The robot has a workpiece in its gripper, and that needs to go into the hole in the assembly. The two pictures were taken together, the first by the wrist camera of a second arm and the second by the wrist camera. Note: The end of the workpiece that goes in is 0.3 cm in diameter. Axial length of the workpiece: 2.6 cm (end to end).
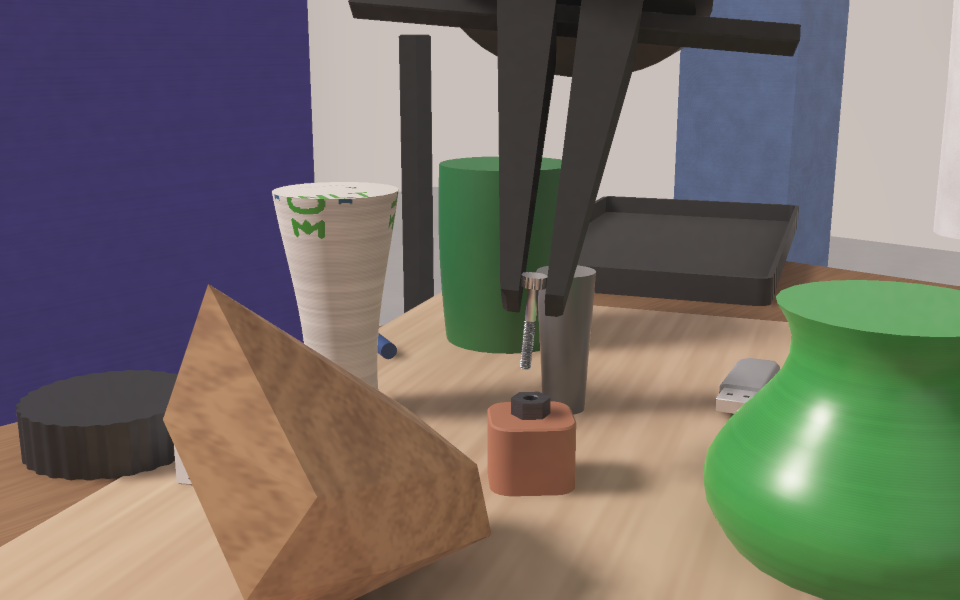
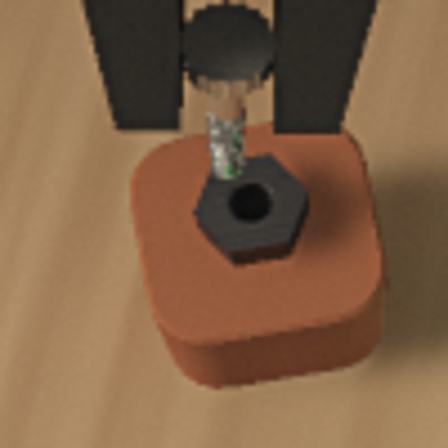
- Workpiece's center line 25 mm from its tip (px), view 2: (227, 45)
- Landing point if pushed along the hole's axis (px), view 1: (525, 396)
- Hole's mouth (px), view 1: (530, 397)
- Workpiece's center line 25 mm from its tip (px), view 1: (534, 278)
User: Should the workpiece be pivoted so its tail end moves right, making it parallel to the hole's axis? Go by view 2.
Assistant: No
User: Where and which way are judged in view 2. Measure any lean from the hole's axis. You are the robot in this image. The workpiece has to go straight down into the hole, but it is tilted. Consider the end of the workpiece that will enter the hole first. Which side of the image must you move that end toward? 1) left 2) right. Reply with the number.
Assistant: 2
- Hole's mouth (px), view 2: (250, 201)
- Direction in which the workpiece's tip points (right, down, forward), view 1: [-0.08, 0.96, 0.26]
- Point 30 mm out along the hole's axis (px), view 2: (223, 67)
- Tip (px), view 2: (226, 164)
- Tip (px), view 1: (525, 368)
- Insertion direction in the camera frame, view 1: [0.00, 0.97, 0.24]
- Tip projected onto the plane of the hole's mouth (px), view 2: (233, 195)
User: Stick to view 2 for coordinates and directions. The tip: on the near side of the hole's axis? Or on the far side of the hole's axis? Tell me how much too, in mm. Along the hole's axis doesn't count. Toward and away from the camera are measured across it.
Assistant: Far side, 1 mm
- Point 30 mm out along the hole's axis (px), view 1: (532, 289)
